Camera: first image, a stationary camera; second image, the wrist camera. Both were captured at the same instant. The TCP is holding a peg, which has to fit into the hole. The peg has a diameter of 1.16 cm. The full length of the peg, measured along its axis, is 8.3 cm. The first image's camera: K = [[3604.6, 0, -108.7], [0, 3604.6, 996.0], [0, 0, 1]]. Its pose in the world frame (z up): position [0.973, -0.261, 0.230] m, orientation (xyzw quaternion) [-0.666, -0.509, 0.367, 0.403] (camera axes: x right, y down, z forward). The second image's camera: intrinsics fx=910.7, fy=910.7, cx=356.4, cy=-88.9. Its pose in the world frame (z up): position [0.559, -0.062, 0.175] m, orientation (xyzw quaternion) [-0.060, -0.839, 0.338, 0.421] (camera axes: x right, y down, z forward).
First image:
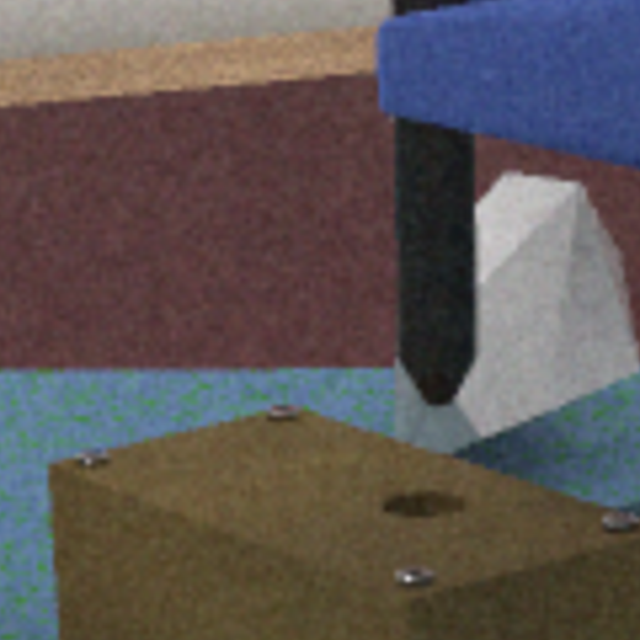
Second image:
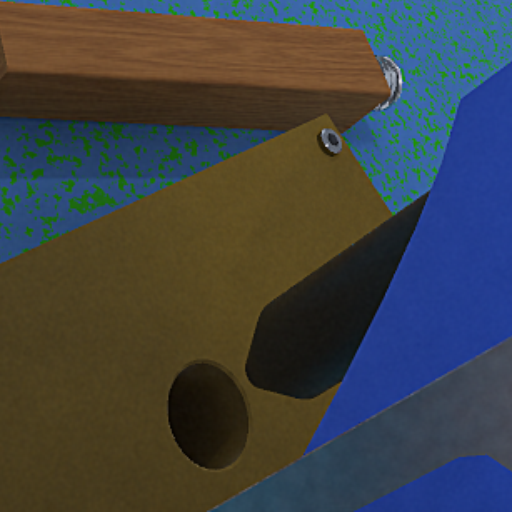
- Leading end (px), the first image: (438, 403)
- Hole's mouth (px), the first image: (426, 503)
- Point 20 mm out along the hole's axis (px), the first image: (423, 374)
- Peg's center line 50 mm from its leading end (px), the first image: (432, 61)
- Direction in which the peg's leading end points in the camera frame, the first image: [0.08, 0.91, 0.41]
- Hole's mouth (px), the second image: (210, 413)
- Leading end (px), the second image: (258, 371)
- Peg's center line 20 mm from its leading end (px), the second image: (369, 298)
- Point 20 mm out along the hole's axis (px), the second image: (306, 351)
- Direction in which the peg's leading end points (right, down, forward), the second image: [-0.67, 0.62, 0.42]
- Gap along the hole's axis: 17.0 mm
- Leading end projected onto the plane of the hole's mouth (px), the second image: (176, 425)
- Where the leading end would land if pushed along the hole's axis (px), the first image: (440, 513)
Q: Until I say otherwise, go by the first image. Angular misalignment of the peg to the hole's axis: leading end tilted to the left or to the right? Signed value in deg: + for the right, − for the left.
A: 0
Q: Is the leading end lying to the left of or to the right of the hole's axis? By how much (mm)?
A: Right, 2.2 mm
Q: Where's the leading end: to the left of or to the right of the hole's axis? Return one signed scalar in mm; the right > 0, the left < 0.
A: 2.2
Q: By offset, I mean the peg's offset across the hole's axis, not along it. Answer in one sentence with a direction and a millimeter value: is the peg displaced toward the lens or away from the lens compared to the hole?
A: It is displaced 5.6 mm toward the lens.
